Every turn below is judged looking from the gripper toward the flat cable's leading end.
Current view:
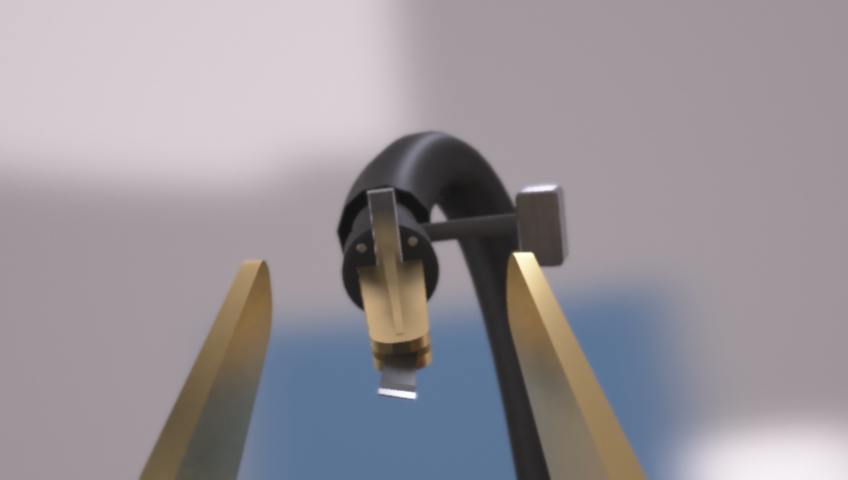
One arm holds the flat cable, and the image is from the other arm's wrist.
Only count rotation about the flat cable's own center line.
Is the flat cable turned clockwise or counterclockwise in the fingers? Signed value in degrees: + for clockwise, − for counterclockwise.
-14
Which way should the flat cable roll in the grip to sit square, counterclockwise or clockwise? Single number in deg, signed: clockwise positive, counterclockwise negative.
14
